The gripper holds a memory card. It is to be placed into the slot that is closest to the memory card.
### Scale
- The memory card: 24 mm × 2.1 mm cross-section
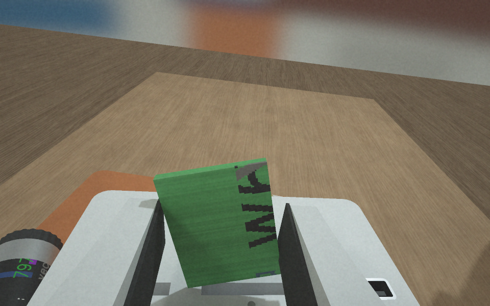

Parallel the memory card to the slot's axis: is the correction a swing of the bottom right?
no
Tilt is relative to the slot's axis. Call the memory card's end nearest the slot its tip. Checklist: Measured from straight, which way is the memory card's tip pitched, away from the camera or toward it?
The tip is pitched 5° toward the camera.
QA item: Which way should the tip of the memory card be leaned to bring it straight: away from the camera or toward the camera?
The tip should be leaned 5° away from the camera.
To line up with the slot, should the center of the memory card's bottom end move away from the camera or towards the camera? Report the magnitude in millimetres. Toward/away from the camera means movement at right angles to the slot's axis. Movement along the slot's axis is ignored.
0.7 mm away
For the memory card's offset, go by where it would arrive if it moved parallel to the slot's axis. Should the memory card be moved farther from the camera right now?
Yes
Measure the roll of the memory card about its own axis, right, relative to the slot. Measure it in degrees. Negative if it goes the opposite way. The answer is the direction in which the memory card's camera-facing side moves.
-1
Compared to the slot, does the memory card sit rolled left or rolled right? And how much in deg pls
1° left
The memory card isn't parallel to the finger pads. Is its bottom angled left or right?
right
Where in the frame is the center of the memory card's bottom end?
(234, 278)
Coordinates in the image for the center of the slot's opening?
(249, 288)
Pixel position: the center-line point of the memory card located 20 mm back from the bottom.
(220, 214)
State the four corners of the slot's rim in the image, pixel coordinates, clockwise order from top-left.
(201, 282), (295, 282), (298, 295), (200, 295)
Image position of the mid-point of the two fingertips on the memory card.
(223, 223)
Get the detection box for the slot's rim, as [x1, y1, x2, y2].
[200, 282, 298, 295]
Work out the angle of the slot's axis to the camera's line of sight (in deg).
34
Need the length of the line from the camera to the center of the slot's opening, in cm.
8.2 cm
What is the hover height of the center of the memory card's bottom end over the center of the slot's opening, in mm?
4.1
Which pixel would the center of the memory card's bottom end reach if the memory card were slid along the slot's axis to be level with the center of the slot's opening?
(233, 288)
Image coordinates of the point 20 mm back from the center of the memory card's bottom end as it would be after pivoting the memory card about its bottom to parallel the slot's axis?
(242, 221)
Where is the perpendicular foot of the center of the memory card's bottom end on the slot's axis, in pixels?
(251, 279)
